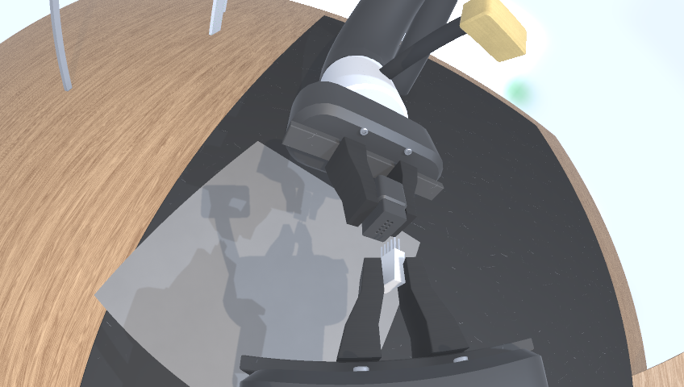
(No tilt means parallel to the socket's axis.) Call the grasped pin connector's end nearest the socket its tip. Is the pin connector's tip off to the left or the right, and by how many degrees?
The right, 5°
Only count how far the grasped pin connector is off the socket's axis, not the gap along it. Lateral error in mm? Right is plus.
2.1 mm
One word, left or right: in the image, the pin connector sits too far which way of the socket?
right
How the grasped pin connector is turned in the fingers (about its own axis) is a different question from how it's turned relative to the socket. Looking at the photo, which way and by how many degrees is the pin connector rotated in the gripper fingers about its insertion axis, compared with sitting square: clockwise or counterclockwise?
clockwise, 29°
